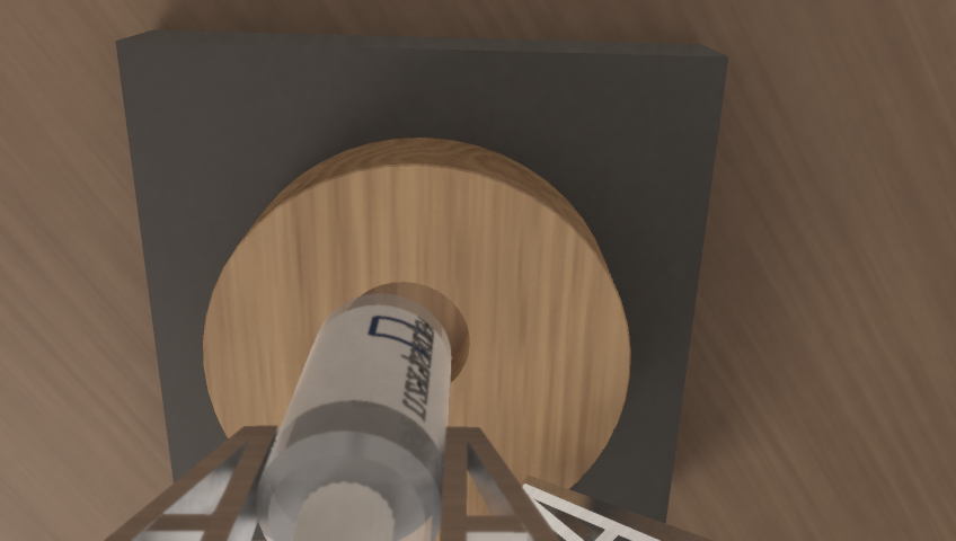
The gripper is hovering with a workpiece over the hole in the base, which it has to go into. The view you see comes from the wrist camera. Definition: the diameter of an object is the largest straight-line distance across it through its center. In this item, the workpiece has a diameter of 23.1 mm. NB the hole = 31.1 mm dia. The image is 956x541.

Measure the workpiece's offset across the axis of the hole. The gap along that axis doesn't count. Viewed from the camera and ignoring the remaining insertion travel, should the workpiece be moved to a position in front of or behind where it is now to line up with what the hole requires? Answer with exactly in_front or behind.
behind
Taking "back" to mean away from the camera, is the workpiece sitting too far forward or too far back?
too far forward
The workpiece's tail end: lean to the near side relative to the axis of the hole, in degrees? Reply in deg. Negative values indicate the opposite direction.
0
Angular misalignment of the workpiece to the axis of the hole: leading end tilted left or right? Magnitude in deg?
0°
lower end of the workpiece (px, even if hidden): x=384, y=350
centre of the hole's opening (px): x=404, y=342
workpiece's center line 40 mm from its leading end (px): x=352, y=496
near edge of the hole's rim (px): x=415, y=283
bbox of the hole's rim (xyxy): [338, 282, 469, 399]
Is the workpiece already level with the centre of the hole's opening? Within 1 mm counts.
no
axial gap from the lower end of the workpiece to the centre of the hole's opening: 49 mm
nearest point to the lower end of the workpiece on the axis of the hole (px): x=384, y=464
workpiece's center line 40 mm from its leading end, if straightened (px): x=354, y=495
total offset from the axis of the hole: 23 mm
